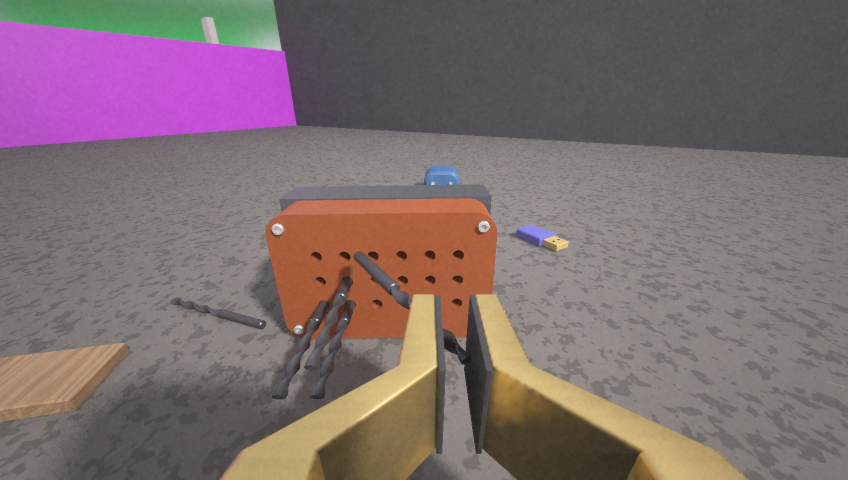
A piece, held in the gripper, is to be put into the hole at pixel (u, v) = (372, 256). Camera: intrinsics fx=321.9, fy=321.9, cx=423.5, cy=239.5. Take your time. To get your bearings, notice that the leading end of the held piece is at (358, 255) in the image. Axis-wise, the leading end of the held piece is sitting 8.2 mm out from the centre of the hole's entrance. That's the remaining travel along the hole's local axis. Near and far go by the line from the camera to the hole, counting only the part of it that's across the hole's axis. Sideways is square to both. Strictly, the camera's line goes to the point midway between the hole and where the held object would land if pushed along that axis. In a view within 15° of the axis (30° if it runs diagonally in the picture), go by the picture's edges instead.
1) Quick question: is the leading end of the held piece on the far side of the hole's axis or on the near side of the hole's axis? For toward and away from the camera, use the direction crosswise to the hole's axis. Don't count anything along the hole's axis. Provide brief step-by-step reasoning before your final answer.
Leading end at (358, 255), hole at (372, 256)
Gap along the axis ≈ 8.2 mm
Pushed straight in, it lands at (362, 246)
Its miss has a component of 6.2 px to the near side
Scale that way ≈ 2.31 px/mm
Offset = 6.2 / 2.31 = 2.7 mm
=> Near side

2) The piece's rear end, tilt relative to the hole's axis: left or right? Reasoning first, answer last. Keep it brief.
Leading end at (358, 255)
50 mm back along its center line: (439, 332)
If it were straight, that would be at (315, 358)
The difference has a component of 109.5 px right
At about 4.33 px/mm, that's 109.5 / 4.33 = 25.3 mm
Its rear end leans asin(25.3 / 50) = 30° that way, so its leading end points left
=> Right

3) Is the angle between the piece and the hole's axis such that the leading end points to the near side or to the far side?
Far side
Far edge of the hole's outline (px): (371, 261)
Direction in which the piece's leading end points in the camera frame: [-0.55, -0.33, 0.77]
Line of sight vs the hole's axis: 28°
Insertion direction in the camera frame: [0.00, -0.40, 0.92]
